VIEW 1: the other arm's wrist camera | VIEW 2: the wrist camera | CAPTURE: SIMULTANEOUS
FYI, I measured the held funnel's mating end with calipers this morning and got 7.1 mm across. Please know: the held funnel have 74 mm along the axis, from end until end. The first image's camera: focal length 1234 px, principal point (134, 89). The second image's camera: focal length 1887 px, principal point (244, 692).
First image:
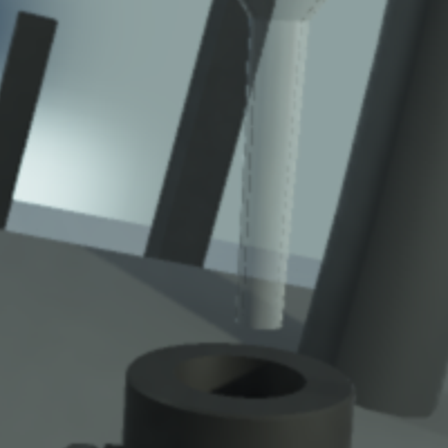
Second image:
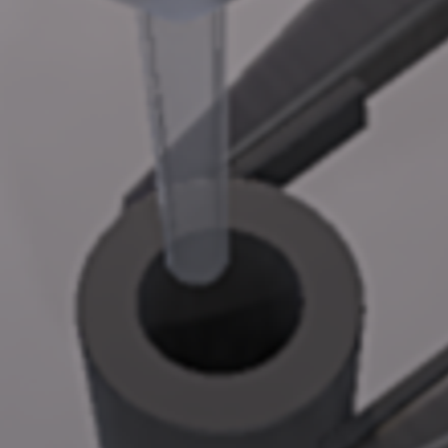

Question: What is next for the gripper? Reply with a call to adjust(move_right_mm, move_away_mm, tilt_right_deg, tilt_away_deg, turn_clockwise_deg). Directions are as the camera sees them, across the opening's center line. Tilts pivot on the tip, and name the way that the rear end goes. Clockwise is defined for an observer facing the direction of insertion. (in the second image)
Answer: adjust(2.0, -1.0, 0, 0, 0)

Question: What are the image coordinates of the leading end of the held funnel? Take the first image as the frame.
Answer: (258, 322)

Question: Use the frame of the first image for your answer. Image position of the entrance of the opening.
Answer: (239, 375)

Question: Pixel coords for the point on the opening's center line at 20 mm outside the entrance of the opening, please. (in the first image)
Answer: (249, 218)

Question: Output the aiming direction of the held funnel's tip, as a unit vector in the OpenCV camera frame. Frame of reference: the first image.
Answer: [-0.06, 0.99, 0.09]

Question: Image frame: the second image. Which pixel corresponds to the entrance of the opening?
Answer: (220, 301)

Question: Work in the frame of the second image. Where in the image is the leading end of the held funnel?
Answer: (196, 256)

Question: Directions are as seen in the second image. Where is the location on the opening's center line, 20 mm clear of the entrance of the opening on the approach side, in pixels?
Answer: (215, 183)

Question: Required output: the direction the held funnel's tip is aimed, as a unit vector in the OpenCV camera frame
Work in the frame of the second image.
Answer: [0.01, 0.33, 0.95]

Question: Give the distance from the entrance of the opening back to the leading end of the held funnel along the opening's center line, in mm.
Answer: 6.6

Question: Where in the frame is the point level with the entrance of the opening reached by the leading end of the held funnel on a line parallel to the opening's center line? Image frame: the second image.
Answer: (198, 293)

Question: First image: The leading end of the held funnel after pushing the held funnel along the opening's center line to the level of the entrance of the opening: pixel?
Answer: (255, 374)

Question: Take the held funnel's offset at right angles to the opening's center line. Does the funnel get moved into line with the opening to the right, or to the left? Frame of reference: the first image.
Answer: left

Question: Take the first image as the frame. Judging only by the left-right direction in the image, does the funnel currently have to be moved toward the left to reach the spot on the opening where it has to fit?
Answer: Yes
